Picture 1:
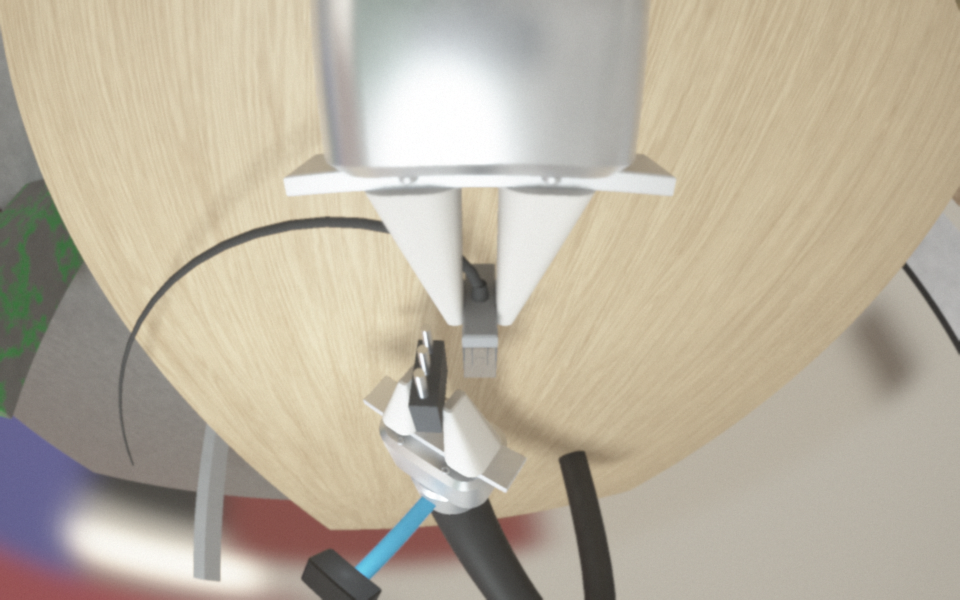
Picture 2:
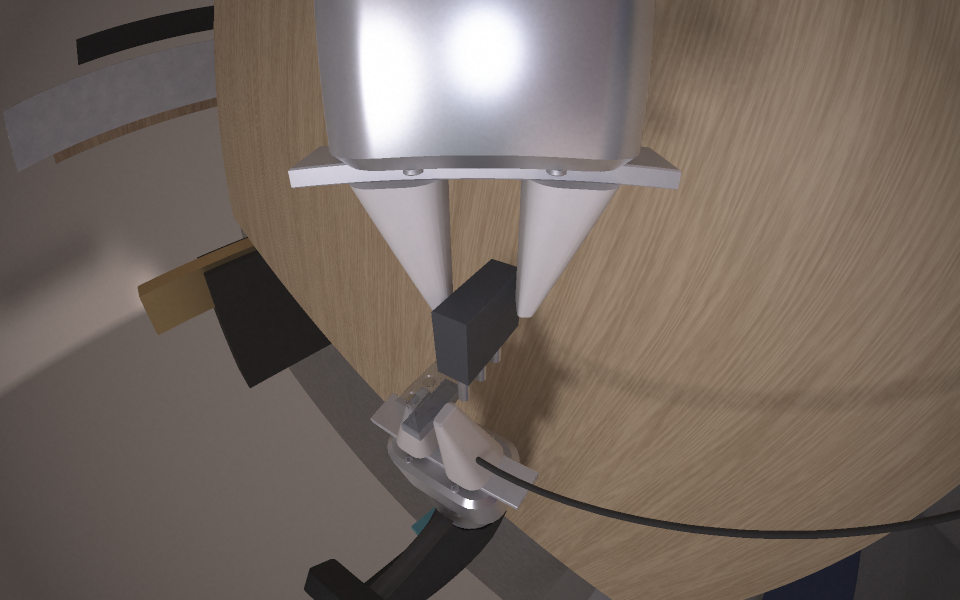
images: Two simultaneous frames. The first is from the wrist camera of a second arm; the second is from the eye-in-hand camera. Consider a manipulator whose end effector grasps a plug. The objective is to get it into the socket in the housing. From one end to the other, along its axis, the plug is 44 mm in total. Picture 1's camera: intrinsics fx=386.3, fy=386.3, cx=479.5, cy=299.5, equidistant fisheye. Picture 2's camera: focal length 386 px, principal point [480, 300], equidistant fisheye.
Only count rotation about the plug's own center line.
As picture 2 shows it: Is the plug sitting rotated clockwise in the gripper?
Yes

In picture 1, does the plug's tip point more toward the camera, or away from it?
Toward

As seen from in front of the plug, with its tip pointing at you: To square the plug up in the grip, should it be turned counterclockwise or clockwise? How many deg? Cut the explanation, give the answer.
Clockwise, 31°
